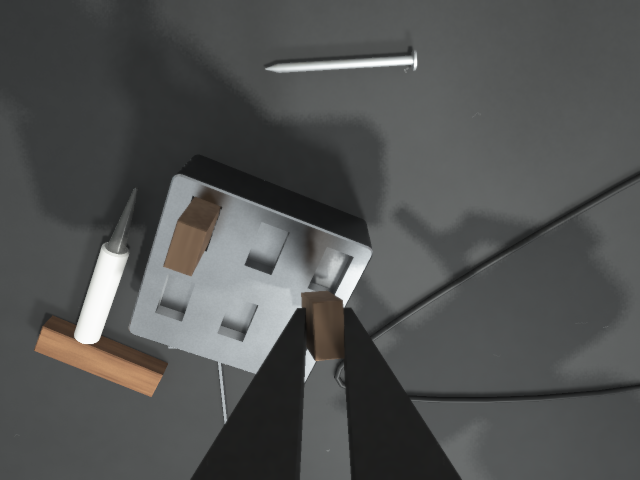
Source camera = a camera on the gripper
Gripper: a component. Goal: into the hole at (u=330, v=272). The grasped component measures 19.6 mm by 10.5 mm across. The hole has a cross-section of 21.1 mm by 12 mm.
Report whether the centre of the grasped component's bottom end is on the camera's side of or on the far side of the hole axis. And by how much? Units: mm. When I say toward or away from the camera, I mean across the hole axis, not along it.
far side, 11 mm
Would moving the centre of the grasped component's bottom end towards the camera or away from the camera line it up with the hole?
towards
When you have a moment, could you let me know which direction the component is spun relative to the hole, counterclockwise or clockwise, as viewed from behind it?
Counterclockwise
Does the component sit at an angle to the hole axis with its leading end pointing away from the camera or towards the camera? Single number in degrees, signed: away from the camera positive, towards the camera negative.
24.7
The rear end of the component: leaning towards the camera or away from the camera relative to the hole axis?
towards
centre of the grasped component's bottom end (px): (315, 316)
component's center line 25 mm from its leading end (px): (327, 328)
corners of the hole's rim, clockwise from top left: (327, 246), (354, 257), (333, 297), (307, 288)
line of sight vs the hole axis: 29.1 deg
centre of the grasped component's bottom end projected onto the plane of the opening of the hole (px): (315, 295)
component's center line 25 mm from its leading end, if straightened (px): (314, 357)
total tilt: 26.6 deg
